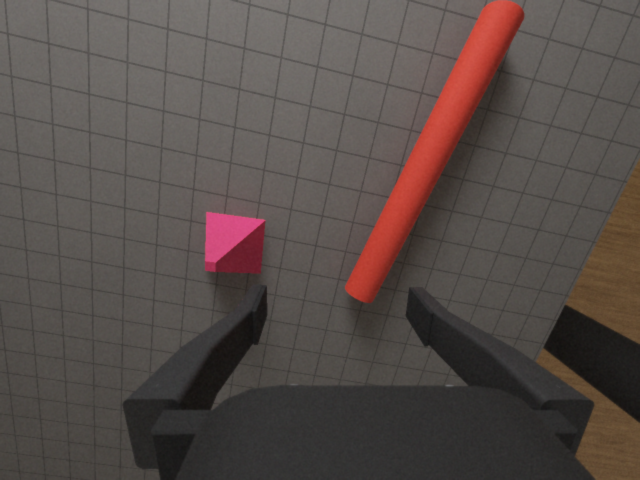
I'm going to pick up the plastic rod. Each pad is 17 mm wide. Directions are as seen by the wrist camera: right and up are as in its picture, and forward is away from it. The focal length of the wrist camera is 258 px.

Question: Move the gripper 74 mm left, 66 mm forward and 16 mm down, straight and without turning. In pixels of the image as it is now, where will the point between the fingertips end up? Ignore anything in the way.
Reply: (236, 300)

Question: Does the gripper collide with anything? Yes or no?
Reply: No

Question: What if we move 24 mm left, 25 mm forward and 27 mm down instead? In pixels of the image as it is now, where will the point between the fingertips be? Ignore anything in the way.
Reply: (296, 335)
